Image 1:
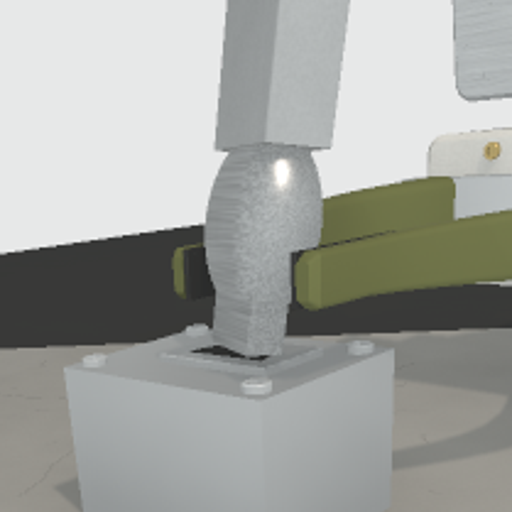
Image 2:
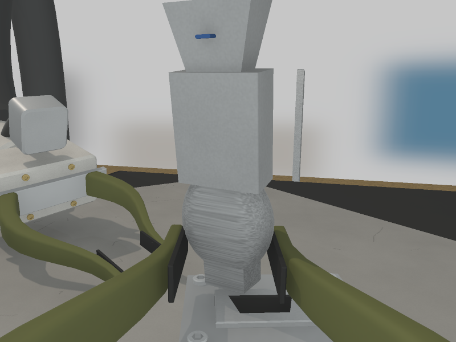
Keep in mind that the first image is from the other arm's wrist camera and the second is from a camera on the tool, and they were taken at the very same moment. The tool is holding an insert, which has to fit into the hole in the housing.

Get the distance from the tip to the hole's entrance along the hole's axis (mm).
3.3

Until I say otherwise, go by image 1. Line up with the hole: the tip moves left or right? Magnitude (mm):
2.1 mm left

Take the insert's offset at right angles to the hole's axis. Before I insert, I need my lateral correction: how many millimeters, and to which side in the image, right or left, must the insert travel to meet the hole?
2.1 mm, left

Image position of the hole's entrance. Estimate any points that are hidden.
(238, 350)

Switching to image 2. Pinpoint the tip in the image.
(229, 281)

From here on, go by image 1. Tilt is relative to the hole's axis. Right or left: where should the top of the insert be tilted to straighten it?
left

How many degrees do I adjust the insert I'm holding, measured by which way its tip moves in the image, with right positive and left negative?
9°

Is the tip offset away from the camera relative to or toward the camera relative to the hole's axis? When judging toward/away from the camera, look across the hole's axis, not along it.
toward

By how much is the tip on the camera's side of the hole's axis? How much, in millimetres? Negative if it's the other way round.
14.0

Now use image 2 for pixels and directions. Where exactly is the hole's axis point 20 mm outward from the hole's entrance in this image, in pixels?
(264, 247)

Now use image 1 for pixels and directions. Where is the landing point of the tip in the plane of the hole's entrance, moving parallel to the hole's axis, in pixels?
(248, 364)

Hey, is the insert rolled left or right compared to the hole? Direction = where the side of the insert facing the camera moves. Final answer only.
left

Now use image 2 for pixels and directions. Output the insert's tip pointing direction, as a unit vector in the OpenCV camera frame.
[0.04, 0.94, 0.34]

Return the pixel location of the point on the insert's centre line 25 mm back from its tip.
(227, 220)

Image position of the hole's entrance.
(262, 303)

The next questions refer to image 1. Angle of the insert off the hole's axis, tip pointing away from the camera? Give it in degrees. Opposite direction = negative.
-5

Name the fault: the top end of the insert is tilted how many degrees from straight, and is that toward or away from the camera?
5 degrees away from the camera

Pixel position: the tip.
(248, 349)

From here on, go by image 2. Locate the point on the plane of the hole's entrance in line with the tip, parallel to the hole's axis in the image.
(229, 290)

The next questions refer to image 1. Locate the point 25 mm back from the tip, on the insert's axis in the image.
(261, 226)
